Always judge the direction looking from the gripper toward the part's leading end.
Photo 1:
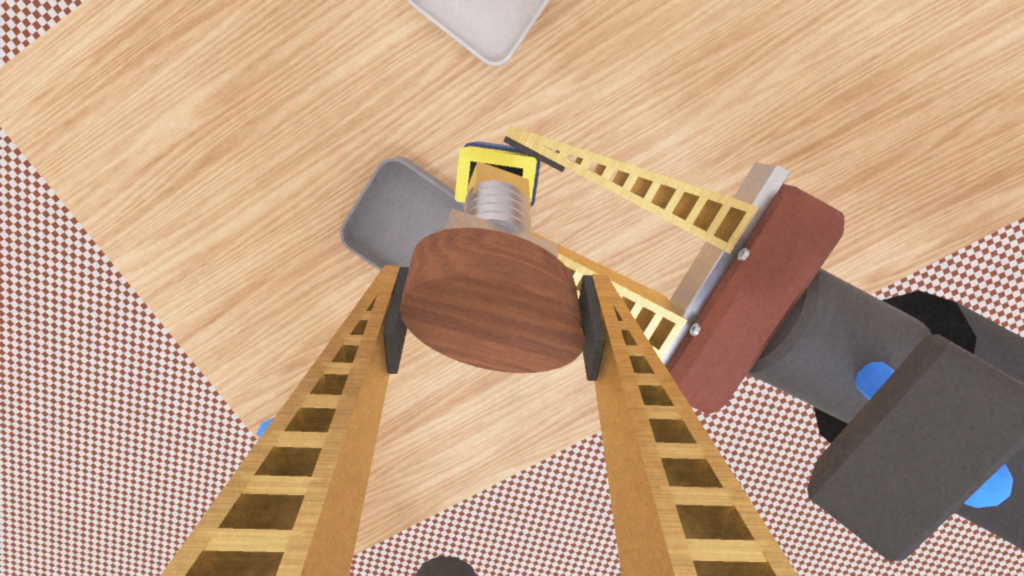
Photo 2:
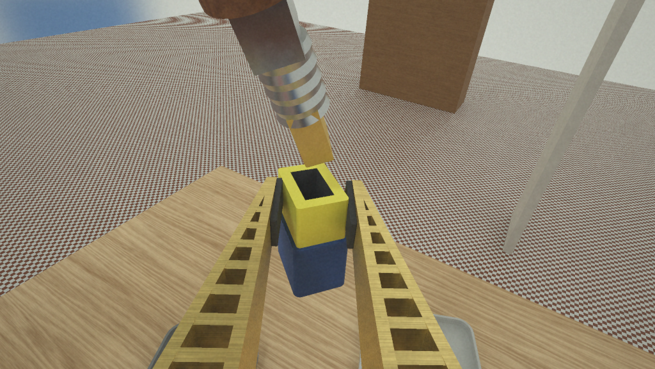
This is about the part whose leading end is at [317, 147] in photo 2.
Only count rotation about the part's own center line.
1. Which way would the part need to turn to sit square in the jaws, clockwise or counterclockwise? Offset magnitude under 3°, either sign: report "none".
counterclockwise
